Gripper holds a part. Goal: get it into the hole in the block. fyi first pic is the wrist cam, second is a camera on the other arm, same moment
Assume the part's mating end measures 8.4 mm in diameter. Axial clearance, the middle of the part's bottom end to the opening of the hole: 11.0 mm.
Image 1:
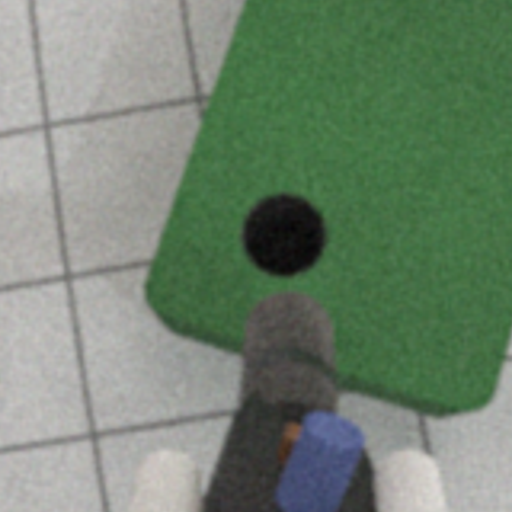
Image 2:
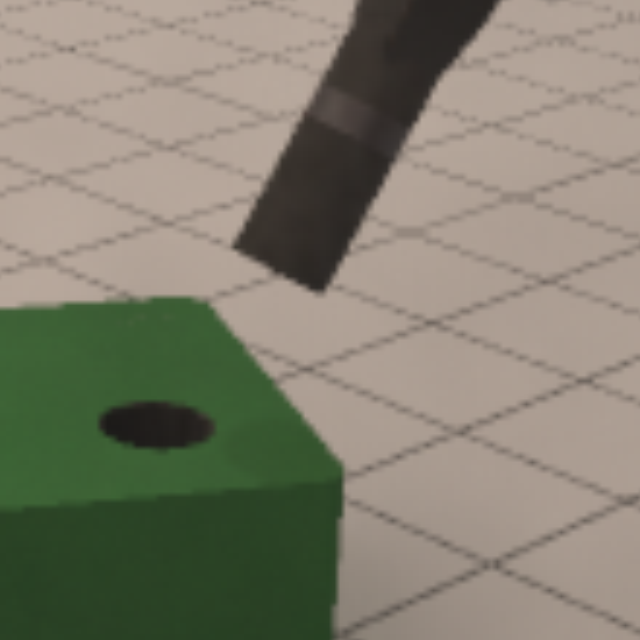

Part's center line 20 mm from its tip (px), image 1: (288, 434)
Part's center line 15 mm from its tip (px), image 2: (364, 109)
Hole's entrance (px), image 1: (284, 235)
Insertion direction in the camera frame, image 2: [-0.03, 0.96, 0.30]
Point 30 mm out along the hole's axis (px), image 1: (292, 164)
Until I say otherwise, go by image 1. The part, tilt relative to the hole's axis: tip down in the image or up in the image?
Up
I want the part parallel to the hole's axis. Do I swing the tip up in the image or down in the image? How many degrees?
31° down
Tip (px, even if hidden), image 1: (288, 330)
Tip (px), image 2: (277, 272)
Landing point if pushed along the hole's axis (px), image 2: (270, 396)
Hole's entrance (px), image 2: (156, 424)
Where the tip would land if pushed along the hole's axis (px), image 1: (285, 341)
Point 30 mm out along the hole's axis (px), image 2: (172, 66)
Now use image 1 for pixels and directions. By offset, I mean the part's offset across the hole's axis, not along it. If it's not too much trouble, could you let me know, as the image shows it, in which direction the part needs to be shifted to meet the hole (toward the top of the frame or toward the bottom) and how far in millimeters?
Toward the top of the frame, 11.4 mm
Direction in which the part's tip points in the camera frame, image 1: [0.00, -0.33, 0.94]
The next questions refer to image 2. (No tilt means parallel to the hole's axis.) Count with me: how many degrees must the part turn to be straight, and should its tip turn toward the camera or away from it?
19 degrees, away from the camera.
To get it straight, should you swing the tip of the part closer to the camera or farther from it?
farther
